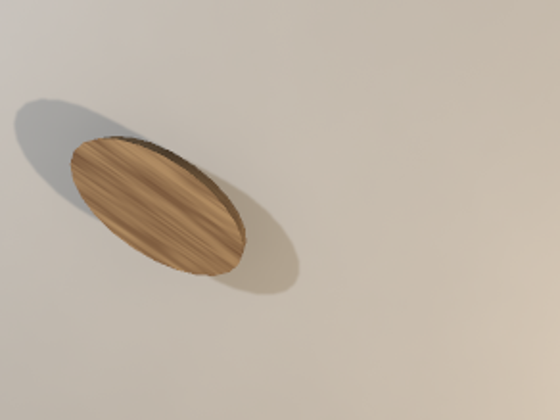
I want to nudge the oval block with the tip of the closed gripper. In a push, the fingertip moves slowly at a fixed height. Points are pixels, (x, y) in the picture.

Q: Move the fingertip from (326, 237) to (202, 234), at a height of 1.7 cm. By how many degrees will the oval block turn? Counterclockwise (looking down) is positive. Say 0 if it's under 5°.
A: -16
